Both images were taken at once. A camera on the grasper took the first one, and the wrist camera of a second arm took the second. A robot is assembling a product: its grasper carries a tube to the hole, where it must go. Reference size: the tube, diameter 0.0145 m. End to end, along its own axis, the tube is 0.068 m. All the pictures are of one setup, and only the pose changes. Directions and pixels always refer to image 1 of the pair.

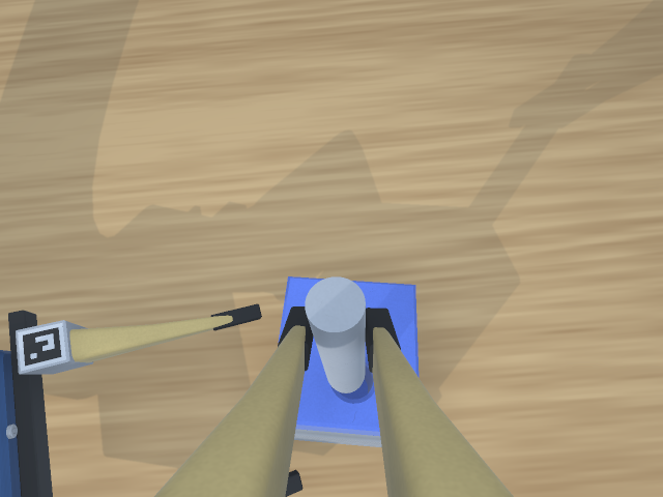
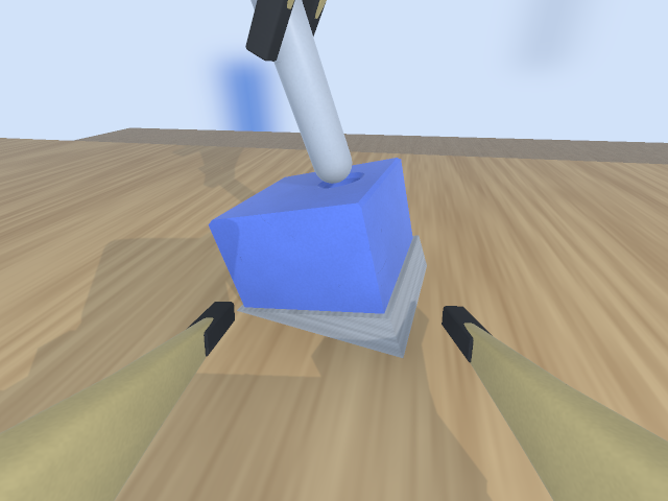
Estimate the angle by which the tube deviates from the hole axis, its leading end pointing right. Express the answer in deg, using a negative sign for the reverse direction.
3
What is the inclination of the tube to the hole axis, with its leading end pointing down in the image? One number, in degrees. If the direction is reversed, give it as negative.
5
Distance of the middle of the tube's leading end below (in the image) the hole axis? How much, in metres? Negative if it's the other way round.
0.0001
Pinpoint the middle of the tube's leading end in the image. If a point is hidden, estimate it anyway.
(346, 377)
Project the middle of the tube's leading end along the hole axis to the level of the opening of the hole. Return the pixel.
(346, 377)

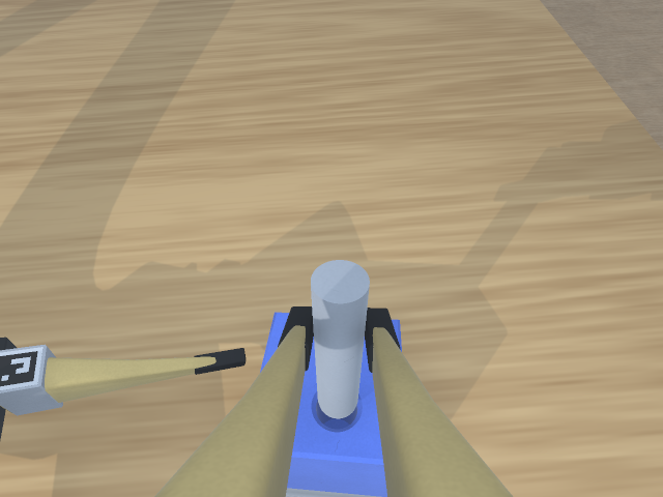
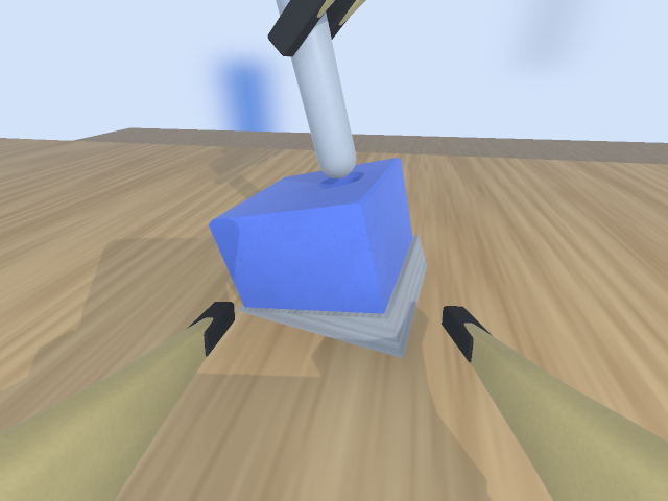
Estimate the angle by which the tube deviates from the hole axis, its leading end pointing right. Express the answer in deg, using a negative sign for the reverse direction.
0
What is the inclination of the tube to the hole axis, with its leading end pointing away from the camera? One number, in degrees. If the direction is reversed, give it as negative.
0
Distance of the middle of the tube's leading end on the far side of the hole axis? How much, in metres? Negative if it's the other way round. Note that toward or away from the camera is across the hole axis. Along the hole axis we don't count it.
-0.0004
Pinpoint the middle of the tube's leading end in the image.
(337, 405)
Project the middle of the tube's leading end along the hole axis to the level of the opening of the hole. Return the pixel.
(337, 406)

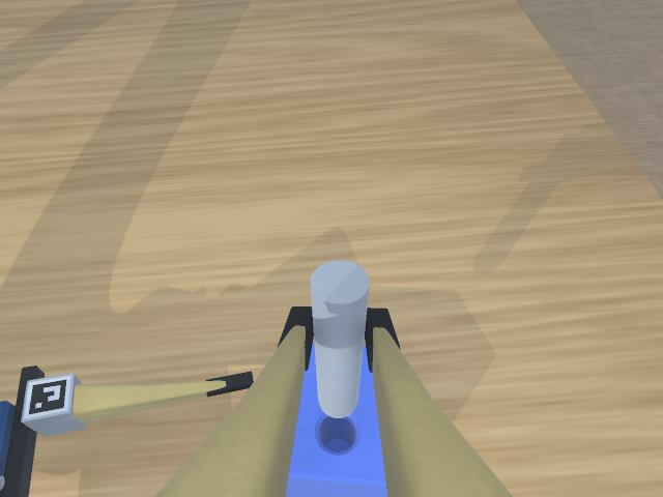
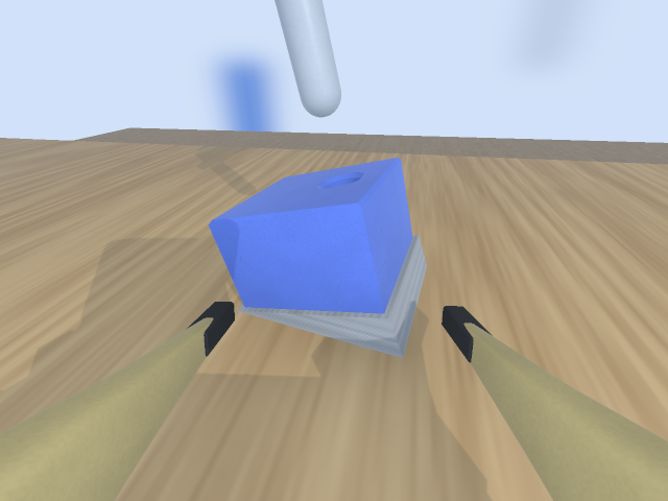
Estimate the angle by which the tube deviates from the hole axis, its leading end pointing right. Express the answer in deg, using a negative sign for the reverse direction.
0
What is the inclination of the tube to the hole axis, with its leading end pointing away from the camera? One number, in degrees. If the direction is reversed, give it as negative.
0
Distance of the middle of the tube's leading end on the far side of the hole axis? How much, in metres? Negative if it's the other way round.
0.0000
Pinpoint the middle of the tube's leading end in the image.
(338, 405)
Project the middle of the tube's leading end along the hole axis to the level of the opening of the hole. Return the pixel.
(337, 430)

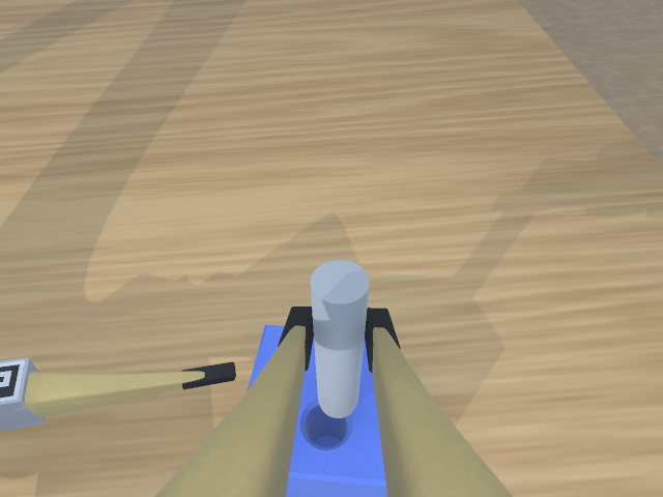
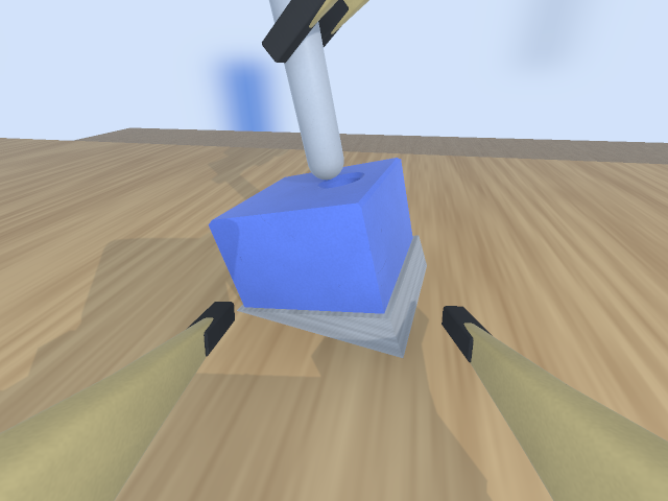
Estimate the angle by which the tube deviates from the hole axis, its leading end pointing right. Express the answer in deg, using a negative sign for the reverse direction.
0
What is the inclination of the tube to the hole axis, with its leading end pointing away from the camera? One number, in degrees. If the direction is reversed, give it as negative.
2
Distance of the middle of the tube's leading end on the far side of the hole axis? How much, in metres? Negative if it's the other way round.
0.0060
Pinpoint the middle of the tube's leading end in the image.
(338, 405)
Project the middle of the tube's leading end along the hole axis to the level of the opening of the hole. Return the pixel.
(338, 405)

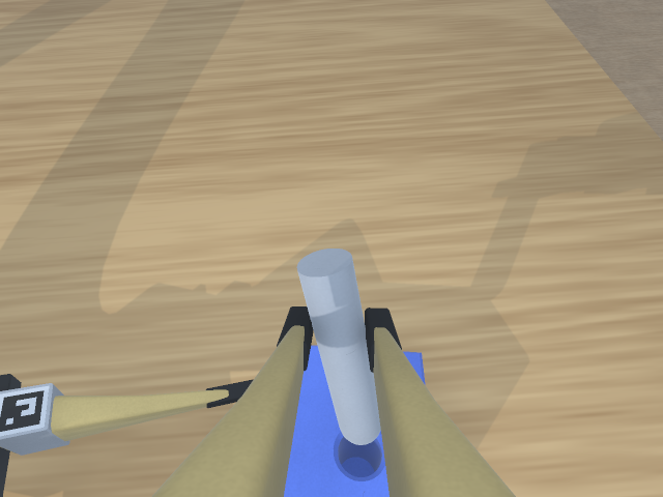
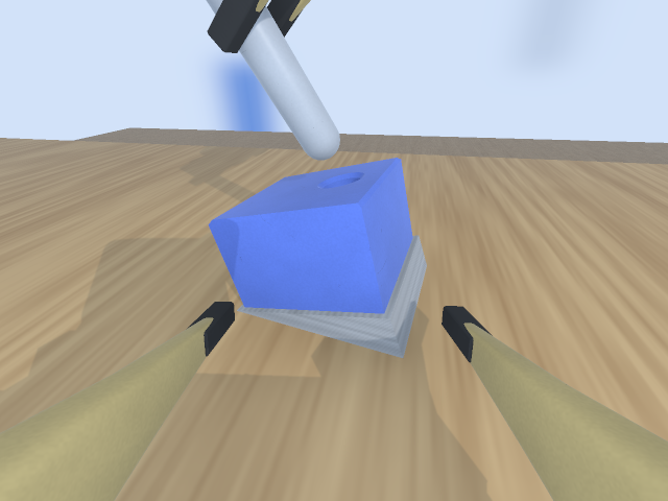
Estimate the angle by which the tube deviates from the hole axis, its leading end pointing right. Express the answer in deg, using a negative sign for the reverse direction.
13
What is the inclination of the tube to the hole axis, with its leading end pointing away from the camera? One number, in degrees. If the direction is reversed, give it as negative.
-13
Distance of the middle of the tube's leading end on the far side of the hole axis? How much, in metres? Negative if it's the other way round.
0.0022
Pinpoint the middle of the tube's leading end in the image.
(363, 434)
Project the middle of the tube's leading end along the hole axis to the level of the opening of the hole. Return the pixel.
(362, 444)
